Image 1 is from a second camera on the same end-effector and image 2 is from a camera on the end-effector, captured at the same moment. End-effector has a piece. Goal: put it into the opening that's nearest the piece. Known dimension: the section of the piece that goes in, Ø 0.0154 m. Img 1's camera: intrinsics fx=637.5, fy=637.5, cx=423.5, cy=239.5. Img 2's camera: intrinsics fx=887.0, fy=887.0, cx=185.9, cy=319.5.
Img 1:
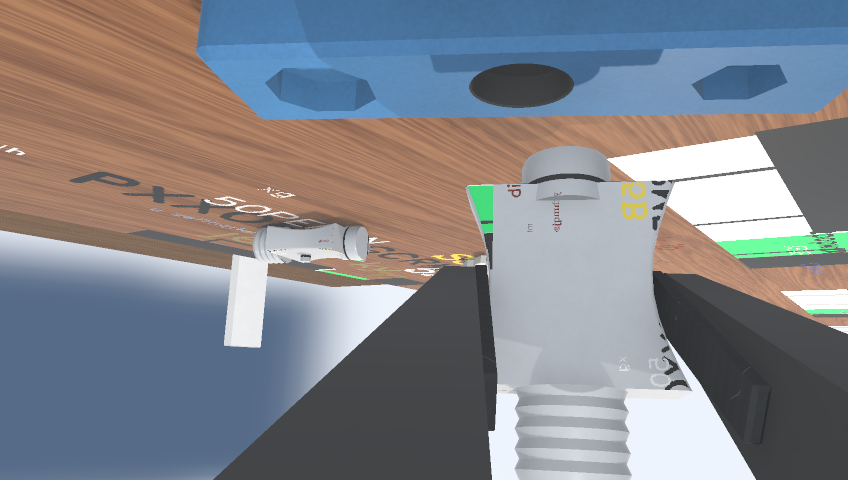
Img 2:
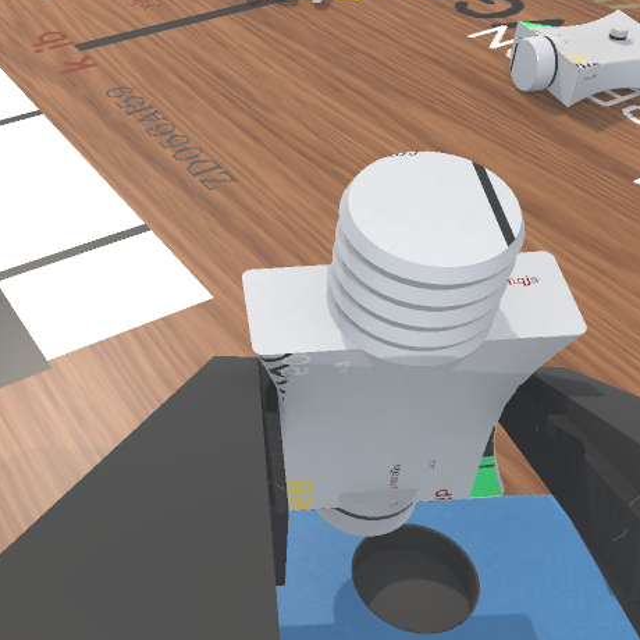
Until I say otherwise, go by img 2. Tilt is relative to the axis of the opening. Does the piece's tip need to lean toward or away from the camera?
It needs to lean toward the camera.
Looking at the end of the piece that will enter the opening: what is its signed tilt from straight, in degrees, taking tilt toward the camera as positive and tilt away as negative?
-8°
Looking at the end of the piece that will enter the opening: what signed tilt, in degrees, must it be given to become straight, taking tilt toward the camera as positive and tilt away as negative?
8°
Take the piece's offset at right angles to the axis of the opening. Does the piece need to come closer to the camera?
Yes.
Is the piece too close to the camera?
No.
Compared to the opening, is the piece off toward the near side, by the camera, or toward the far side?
Toward the far side, 3.1 mm.
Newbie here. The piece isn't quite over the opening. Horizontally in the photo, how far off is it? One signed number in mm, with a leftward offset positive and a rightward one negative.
+9.9 mm
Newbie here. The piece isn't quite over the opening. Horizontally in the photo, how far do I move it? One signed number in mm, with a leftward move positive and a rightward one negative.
-9.9 mm
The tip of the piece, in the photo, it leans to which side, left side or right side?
left
